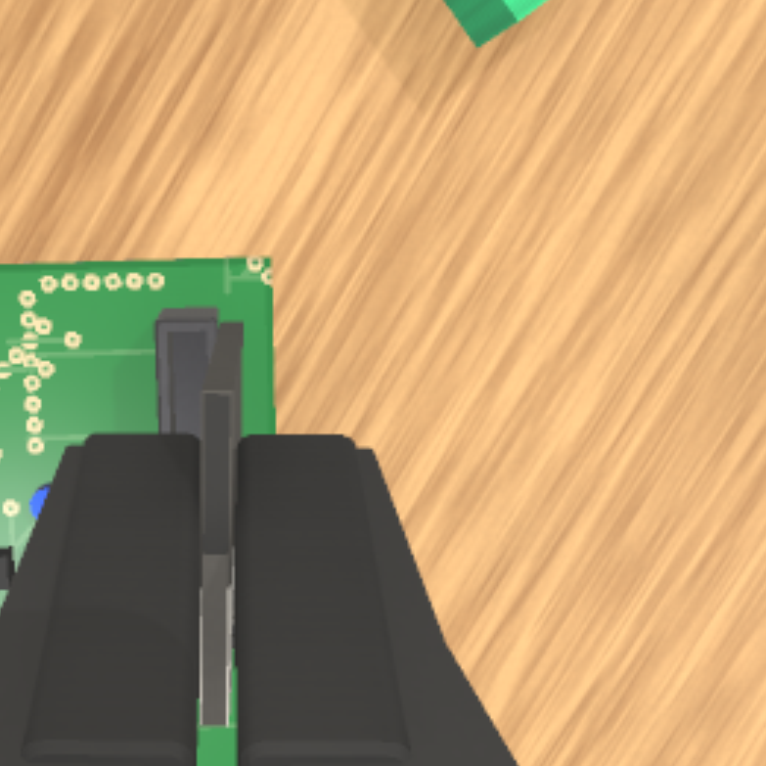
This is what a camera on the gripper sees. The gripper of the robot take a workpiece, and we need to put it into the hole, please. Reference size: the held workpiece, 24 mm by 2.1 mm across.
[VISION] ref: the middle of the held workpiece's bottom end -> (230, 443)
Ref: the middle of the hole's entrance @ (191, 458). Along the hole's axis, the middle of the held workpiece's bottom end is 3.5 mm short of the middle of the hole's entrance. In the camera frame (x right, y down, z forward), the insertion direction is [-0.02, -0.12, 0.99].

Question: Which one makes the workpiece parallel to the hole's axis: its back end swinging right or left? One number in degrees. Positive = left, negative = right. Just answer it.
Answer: -3
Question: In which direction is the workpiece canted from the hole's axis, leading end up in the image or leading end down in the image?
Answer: up
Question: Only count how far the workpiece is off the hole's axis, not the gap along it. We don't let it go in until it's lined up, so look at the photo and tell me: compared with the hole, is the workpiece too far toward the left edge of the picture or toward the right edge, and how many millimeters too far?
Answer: Toward the right edge, 3.9 mm
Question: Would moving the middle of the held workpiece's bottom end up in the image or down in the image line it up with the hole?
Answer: down
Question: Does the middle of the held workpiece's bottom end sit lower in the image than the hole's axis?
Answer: no
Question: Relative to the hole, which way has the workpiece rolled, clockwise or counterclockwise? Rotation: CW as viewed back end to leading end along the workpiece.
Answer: clockwise
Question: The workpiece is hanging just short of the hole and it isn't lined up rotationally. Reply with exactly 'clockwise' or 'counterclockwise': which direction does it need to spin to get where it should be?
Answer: counterclockwise
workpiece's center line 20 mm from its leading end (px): (222, 508)
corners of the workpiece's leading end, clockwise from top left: (221, 321), (243, 321), (239, 560), (218, 560)
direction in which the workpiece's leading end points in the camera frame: [0.02, -0.17, 0.99]
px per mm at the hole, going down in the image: 9.7
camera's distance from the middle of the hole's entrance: 10.8 cm
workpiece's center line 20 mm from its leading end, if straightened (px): (234, 496)
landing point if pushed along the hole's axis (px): (230, 435)
